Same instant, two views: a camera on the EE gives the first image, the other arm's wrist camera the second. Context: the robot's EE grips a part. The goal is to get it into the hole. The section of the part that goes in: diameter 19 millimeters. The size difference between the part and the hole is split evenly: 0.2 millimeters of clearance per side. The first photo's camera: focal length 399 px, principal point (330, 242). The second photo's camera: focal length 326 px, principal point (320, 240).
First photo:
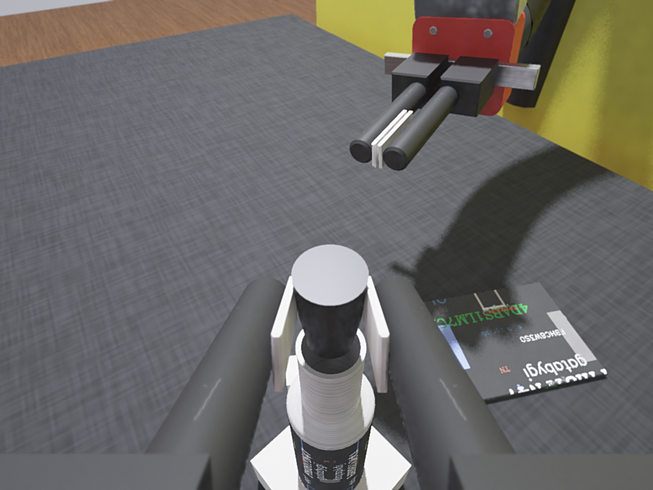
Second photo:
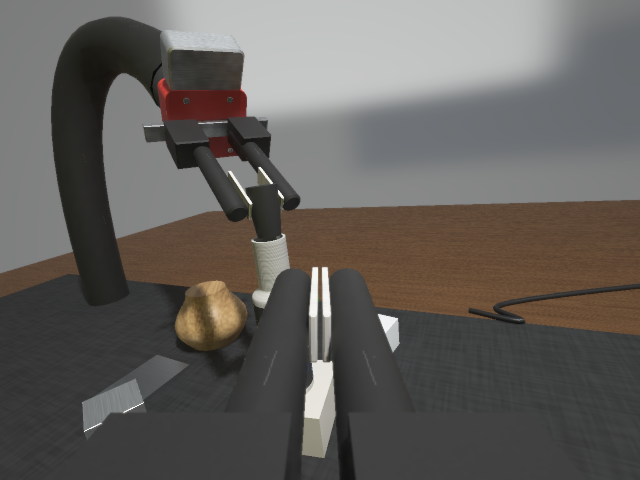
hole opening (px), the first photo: (330, 346)
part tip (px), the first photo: (330, 336)
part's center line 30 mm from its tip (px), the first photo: (330, 278)
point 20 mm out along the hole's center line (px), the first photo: (330, 308)
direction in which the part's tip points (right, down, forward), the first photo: [0.00, 0.68, 0.73]
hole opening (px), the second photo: (268, 237)
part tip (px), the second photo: (269, 235)
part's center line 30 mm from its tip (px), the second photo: (261, 189)
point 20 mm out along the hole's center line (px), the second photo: (263, 207)
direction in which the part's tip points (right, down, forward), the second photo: [0.13, 0.97, 0.23]
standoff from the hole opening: 1.9 mm
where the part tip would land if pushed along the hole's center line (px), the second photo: (270, 238)
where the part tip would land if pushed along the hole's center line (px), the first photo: (330, 339)
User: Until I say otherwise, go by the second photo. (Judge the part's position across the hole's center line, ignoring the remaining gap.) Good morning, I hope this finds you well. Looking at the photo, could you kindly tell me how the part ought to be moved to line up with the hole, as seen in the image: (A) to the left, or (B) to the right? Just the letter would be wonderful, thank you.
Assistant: A
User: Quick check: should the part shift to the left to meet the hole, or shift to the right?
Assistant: It should shift to the left.
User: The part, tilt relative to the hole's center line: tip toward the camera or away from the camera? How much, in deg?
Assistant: toward, 3°
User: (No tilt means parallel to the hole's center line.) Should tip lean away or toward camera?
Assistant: away
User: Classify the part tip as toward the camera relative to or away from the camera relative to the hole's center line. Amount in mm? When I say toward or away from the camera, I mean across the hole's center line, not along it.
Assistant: toward, 2.2 mm
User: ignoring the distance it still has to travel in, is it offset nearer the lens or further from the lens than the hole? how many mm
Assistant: nearer the lens, 2.2 mm
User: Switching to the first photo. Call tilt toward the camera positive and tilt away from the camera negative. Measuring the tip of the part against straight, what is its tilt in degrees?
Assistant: -3°
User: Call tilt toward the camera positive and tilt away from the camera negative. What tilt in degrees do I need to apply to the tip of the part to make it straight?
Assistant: +3°
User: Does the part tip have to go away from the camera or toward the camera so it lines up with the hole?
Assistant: toward
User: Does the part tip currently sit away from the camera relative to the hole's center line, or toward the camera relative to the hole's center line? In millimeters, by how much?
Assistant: away, 2.4 mm
